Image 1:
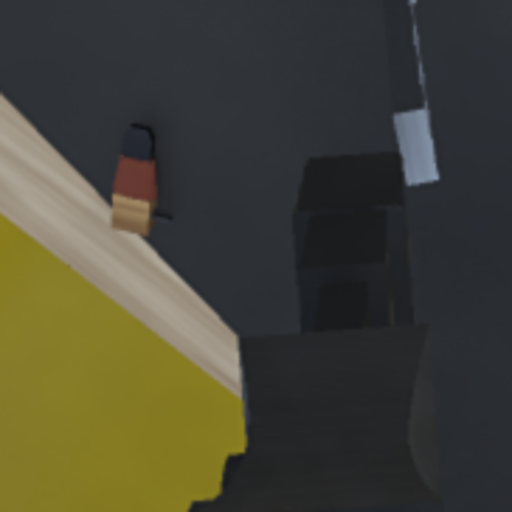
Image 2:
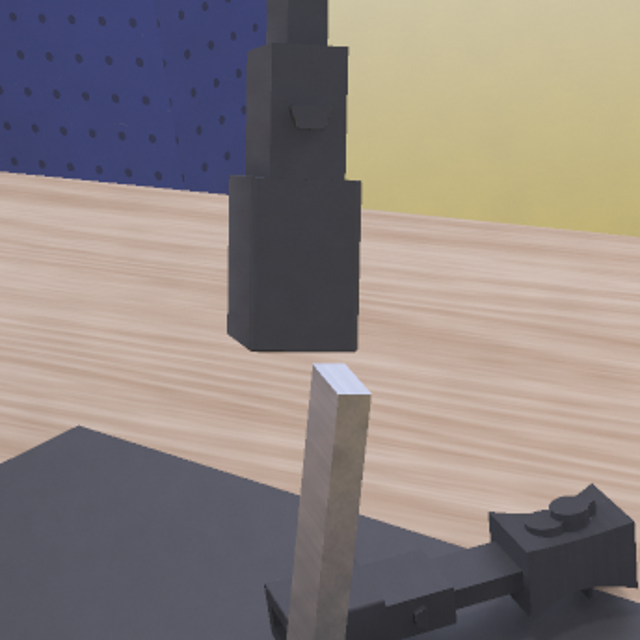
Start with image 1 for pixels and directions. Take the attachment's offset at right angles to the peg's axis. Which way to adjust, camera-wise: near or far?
Near.

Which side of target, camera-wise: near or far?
Far.

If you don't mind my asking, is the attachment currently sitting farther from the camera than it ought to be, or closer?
farther

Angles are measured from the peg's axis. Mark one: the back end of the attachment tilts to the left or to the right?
left

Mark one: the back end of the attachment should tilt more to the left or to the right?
right

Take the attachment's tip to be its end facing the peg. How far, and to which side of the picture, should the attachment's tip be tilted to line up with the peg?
2° to the left

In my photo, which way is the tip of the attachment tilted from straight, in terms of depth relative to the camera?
Away from the camera

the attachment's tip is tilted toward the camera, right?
no

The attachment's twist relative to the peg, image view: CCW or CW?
CW

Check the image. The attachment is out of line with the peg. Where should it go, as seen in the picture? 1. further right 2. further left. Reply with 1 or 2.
1

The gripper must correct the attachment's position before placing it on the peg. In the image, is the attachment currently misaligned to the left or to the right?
To the left
